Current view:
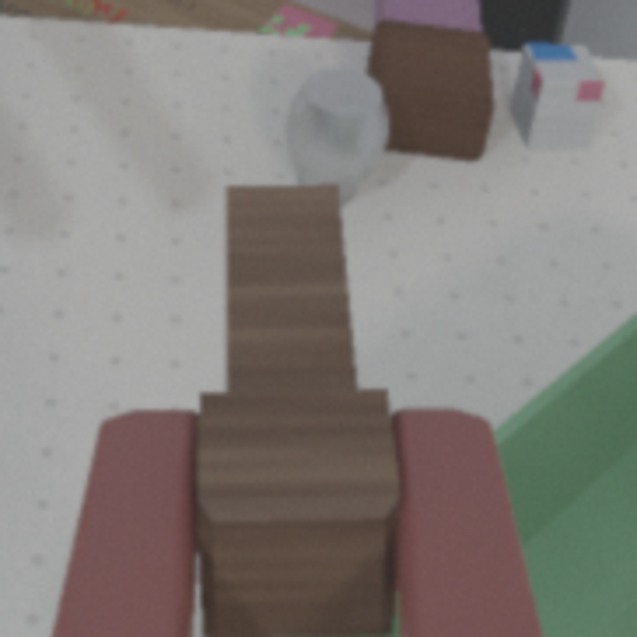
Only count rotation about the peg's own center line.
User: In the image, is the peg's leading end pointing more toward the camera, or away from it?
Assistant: away
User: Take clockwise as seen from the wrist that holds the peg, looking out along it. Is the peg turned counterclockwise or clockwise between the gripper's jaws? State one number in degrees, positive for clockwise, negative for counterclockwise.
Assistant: +1
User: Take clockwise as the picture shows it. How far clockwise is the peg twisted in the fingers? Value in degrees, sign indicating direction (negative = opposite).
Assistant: +1
